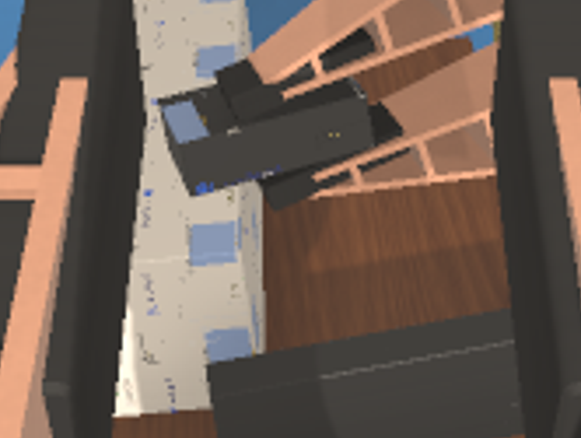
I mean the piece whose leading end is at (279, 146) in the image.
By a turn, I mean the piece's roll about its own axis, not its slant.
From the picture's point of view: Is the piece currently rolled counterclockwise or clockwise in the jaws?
Clockwise
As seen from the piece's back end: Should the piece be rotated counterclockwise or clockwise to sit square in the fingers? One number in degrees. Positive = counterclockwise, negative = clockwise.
-9
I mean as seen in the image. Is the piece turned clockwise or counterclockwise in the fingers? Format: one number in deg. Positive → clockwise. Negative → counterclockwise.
9
